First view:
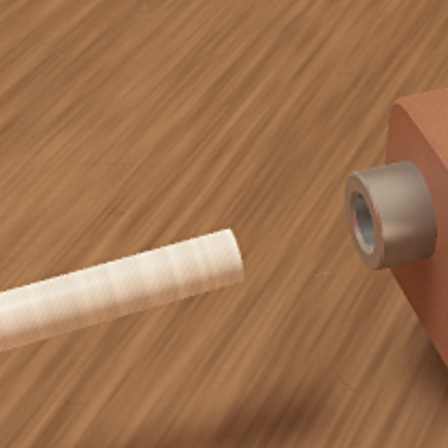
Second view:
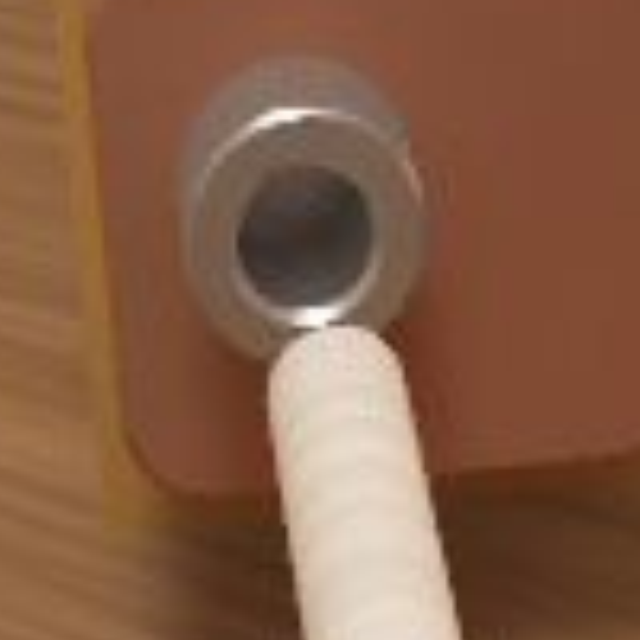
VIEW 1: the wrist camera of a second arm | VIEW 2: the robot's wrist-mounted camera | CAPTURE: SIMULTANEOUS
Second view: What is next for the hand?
Swing the gripped tube's back end 4° nearer to the camera, pivoting on its tip. Move the gripped tube 0.7 mm nearer to the camera. Then guide it straight in.
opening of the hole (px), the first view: [362, 222]
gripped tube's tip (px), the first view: [235, 254]
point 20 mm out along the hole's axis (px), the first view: [244, 249]
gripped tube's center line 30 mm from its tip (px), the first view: [47, 308]
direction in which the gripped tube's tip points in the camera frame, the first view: [0.94, -0.26, 0.23]
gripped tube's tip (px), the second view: [335, 394]
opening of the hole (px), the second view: [306, 243]
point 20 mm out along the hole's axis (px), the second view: [333, 373]
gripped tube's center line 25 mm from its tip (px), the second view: [377, 616]
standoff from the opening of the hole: 21.5 mm
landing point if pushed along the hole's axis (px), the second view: [306, 254]
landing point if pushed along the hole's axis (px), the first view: [361, 225]
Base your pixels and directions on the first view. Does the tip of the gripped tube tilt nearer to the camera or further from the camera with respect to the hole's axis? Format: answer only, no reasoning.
nearer
